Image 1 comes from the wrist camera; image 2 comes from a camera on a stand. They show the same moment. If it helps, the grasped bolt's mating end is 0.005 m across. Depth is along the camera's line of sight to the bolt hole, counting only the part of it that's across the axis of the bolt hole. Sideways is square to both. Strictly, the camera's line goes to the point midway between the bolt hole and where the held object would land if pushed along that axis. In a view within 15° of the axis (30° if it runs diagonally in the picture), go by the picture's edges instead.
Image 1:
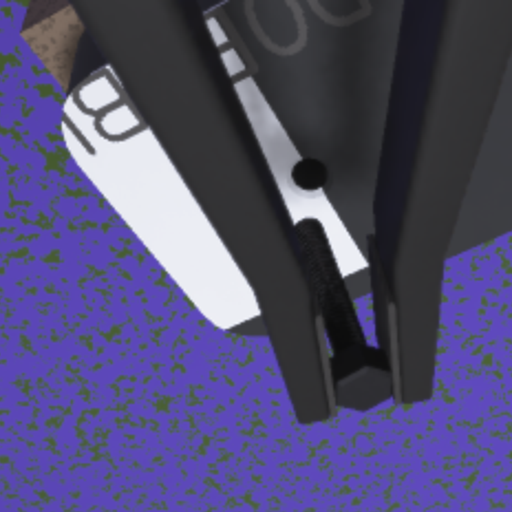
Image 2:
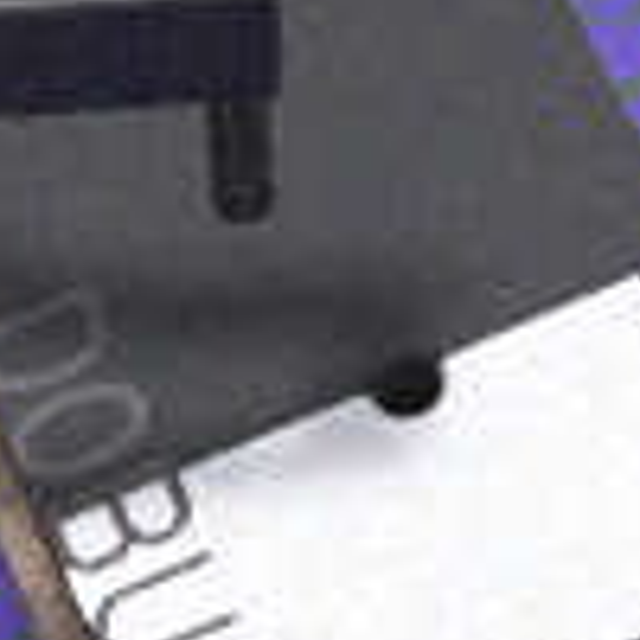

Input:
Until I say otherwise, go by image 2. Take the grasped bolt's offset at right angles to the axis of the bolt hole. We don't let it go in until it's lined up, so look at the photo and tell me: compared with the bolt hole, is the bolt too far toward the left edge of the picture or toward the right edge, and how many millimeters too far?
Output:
Toward the left edge, 8.6 mm

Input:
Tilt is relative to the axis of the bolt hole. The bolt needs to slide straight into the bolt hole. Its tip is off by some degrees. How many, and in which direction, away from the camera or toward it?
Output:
9 degrees, toward the camera.

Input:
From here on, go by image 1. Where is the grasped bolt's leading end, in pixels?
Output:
[307, 229]

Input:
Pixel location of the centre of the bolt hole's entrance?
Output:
[309, 177]

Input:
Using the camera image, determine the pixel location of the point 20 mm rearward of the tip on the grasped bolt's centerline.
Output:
[341, 323]

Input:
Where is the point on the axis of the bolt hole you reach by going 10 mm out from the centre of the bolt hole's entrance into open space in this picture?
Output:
[312, 211]

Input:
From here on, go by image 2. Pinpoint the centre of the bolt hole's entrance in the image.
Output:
[407, 381]

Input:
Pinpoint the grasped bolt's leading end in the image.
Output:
[244, 206]

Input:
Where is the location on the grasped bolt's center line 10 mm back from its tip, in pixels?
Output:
[236, 116]

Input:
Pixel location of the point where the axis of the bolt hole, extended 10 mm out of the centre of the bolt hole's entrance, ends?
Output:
[388, 316]

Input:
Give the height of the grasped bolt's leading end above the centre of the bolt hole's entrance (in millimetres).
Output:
28.0

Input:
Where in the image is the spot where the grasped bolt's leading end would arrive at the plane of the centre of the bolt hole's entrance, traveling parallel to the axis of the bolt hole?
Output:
[300, 394]

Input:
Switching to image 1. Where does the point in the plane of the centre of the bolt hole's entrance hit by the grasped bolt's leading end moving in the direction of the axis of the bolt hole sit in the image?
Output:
[301, 130]

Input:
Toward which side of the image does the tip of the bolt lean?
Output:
Left

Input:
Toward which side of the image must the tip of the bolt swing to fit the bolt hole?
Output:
Right

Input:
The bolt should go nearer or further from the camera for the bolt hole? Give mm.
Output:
Further, 8.8 mm.

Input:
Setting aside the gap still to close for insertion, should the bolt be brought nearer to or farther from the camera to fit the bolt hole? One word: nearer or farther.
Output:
farther
